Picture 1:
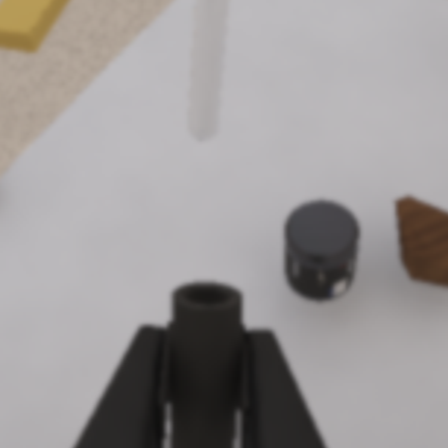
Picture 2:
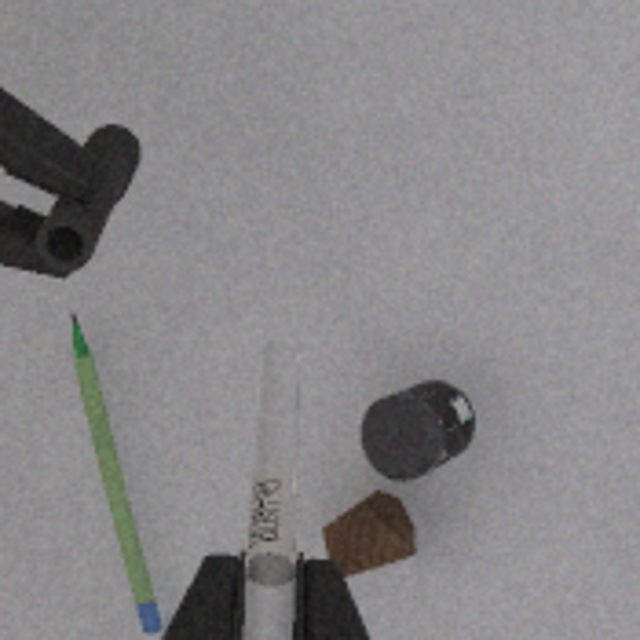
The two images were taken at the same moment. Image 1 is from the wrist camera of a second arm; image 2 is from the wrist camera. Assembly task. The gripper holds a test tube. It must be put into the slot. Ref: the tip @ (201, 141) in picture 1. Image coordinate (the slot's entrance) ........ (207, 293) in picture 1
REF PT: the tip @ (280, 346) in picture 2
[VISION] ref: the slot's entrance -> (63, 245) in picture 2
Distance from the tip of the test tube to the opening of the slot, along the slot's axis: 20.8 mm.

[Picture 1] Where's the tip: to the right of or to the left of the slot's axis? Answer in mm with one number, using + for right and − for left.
-2.4
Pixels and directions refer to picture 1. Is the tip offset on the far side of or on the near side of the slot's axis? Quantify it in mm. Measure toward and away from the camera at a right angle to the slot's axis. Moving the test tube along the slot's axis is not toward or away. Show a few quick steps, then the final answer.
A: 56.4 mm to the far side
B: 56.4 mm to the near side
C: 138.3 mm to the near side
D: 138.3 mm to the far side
Picture 1: tip at (201, 141), slot at (207, 293)
Picture 2: tip at (280, 346), slot at (63, 245)
Let g be the gap along the axis, d the offset away from picture 1's camera, and s the offset to the right in picture 1
s ≈ -2.4 mm
In picture 1 it looks 40.4 mm out along the axis: 0.93 g + 0.38 d = 40.4
In picture 2 it looks 54.8 mm across the axis (right is positive): 0.98 d + 0.21 s = 54.8
Solving: g = 20.4 mm, d = 56.4 mm
Final answer: A
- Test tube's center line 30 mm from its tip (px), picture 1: (210, 28)
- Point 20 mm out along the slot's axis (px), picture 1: (210, 199)
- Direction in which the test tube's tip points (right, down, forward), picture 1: [-0.08, 0.99, 0.14]
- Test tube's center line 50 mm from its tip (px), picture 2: (274, 493)
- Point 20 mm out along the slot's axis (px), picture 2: (44, 282)
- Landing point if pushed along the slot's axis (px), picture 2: (282, 303)
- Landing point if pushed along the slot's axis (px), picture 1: (199, 215)
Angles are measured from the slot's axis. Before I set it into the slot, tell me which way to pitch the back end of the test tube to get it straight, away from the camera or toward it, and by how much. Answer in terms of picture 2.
Toward the camera by 3°
